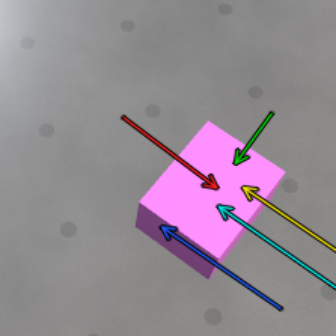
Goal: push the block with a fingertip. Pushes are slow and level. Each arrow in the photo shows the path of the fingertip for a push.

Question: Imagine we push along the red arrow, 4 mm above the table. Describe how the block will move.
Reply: It slides, and turns clockwise by about 20° (seen from above).
